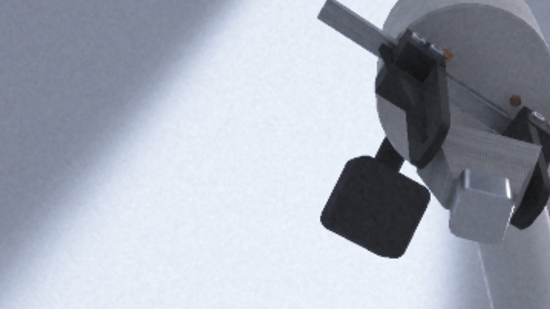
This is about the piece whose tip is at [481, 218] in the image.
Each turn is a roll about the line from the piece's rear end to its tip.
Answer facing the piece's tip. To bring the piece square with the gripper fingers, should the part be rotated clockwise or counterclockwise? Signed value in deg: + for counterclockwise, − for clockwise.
-19
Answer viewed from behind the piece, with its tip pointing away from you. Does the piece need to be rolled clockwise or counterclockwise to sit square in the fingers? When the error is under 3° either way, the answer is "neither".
counterclockwise
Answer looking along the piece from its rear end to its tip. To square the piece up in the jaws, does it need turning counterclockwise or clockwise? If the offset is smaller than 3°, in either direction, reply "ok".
counterclockwise
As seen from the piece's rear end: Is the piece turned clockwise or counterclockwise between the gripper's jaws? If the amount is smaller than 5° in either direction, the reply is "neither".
clockwise
